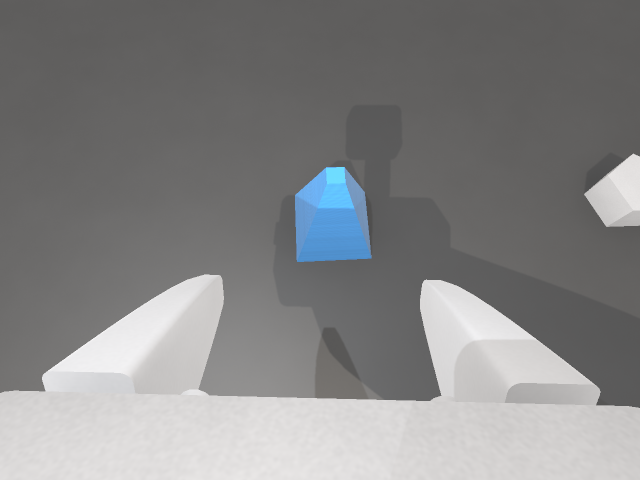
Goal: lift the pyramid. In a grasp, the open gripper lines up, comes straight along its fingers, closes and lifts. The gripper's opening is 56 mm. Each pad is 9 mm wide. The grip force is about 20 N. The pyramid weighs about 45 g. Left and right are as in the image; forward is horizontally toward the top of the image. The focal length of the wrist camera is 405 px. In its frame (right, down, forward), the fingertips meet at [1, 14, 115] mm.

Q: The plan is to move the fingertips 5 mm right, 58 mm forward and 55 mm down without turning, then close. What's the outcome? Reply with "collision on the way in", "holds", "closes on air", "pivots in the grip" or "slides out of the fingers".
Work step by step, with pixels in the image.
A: Open fingertips: [270, 196] and [391, 199]
Their height above the table: 62 mm
Way in: clear.
Between the pads: nothing. They close 8 mm short of it.
Answer: closes on air

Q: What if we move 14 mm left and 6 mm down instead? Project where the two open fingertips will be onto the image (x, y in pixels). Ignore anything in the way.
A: [181, 294] and [369, 298]
